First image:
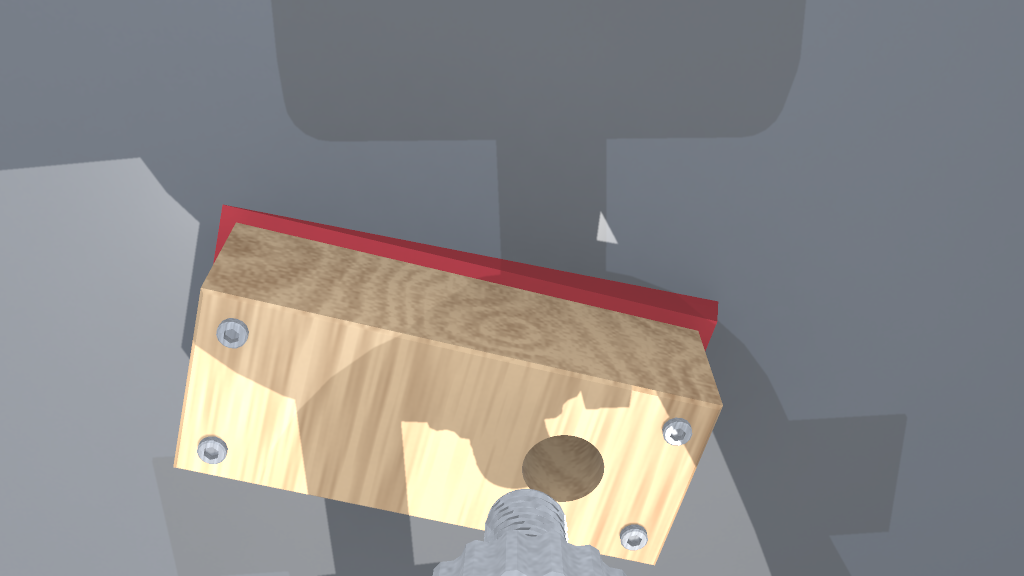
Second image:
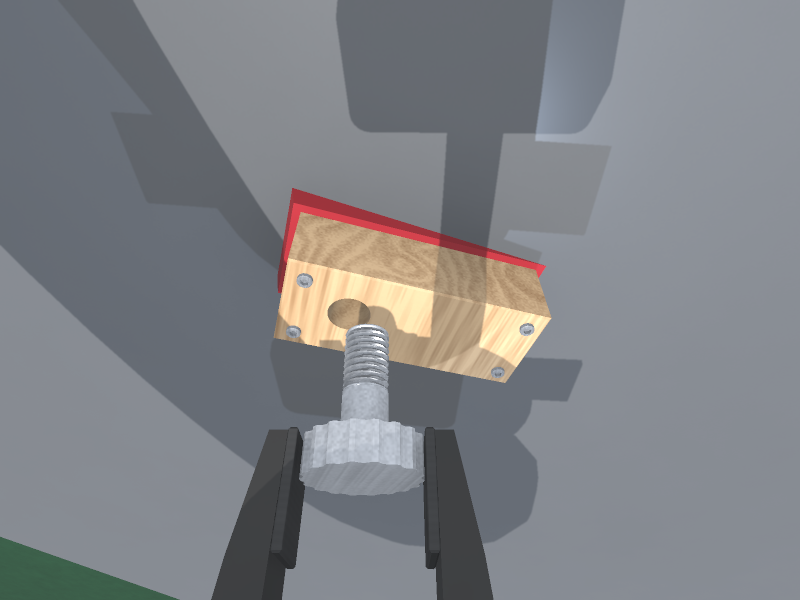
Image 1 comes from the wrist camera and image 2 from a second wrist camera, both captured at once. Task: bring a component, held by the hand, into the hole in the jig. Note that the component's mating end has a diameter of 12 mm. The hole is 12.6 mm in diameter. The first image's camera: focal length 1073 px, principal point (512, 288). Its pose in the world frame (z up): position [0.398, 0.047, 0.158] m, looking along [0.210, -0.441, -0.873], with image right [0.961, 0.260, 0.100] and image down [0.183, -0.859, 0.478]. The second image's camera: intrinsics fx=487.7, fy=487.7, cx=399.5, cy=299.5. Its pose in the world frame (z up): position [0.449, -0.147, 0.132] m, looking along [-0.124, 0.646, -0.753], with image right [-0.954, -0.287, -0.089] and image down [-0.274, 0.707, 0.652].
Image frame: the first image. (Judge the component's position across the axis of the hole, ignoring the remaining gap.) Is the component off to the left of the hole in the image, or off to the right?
It's off to the left.
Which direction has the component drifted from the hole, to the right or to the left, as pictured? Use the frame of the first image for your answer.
It has drifted to the left.
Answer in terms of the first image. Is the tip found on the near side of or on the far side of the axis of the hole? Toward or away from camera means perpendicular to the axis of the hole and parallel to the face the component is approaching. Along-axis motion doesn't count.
far side
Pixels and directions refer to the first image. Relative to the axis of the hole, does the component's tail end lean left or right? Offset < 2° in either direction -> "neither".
neither
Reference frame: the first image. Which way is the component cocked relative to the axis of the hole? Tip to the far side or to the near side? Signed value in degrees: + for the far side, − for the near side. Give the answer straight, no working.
+13
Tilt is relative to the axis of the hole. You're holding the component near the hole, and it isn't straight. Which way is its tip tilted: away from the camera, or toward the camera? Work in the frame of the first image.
away
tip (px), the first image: (525, 524)
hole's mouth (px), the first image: (563, 469)
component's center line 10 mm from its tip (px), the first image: (526, 558)
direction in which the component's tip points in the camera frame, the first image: [0.01, -0.25, 0.97]
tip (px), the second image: (367, 334)
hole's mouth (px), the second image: (349, 314)
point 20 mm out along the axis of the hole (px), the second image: (343, 367)
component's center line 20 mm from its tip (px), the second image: (365, 403)
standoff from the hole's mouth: 1.00 cm
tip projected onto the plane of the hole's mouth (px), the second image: (369, 309)
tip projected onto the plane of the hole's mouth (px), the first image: (524, 481)
